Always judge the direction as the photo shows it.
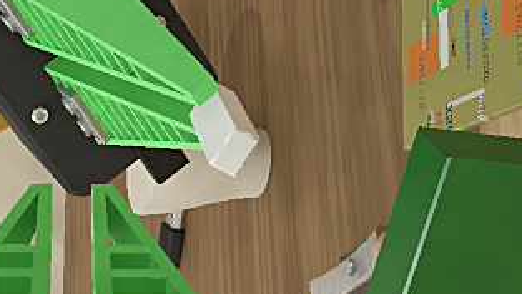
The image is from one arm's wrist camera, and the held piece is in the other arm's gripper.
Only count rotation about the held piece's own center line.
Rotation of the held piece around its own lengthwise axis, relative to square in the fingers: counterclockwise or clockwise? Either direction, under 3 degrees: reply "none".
Counterclockwise
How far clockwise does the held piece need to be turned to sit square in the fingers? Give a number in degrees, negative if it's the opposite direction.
28
